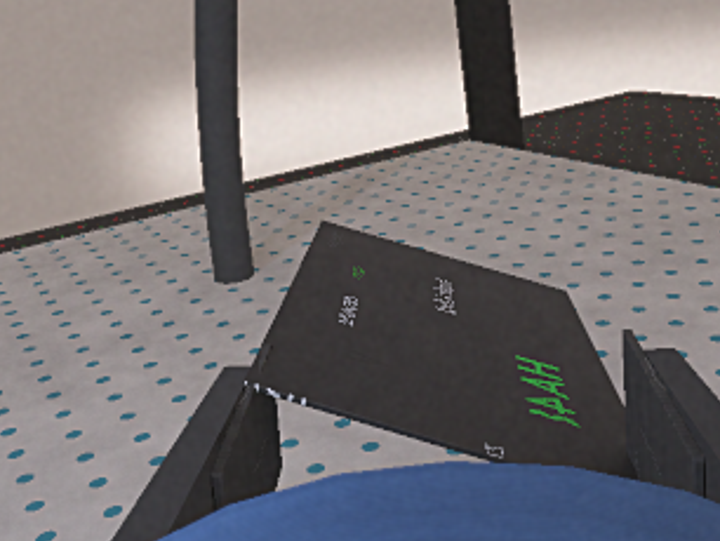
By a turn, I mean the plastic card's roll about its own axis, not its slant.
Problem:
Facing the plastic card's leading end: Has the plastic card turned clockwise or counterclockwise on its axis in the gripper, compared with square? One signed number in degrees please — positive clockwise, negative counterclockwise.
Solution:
-19
